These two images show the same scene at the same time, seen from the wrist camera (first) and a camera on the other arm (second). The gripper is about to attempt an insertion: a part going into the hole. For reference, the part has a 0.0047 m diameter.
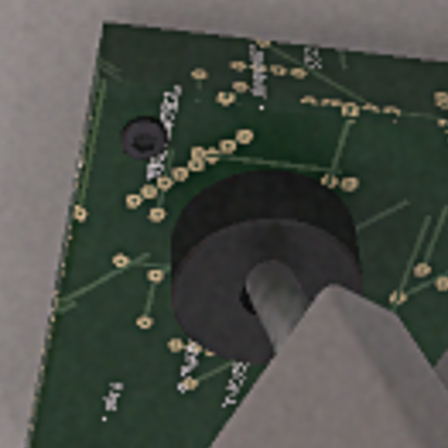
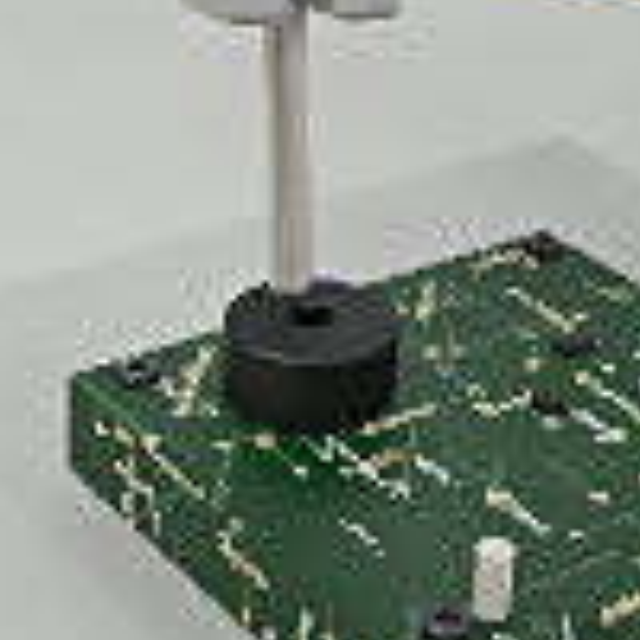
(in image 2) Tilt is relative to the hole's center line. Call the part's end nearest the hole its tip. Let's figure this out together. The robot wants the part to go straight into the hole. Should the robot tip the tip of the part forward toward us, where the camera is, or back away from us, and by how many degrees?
Back away from us, 15.5 degrees.
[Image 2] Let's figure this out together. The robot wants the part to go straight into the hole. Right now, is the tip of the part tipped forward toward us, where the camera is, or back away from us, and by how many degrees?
Forward toward us, 15.5 degrees.
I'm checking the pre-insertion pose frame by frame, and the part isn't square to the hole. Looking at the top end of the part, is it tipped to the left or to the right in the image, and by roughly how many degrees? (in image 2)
To the left, about 4.0°
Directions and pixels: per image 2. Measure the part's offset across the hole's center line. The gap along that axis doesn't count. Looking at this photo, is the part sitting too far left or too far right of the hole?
It's sitting too far left.
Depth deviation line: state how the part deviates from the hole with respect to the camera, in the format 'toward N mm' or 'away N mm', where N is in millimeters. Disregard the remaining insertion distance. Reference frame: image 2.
away 2.5 mm
